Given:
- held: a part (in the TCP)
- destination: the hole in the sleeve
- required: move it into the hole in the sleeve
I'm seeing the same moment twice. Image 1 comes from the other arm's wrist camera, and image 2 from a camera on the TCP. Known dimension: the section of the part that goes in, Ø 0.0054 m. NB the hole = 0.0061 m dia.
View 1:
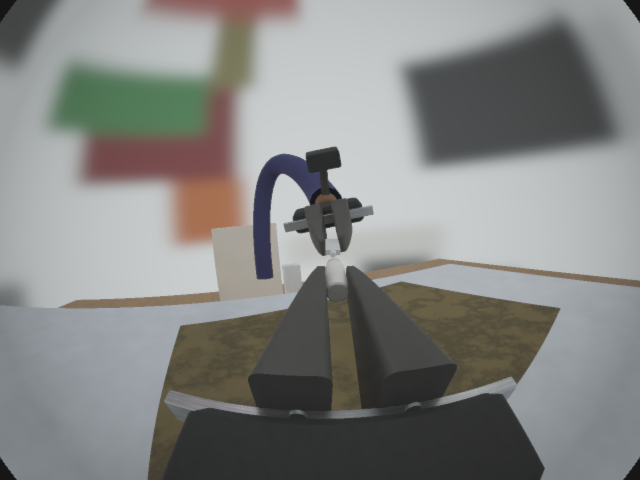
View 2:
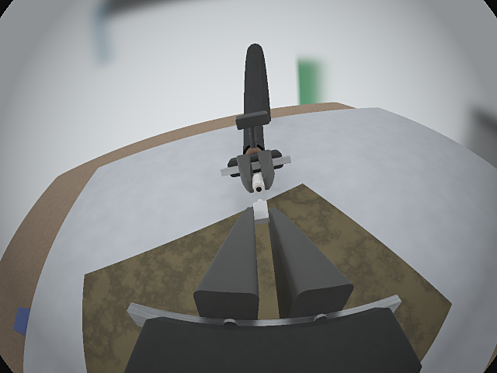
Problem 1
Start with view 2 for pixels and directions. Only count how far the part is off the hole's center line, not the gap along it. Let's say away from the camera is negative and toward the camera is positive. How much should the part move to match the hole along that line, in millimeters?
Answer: +2.9 mm
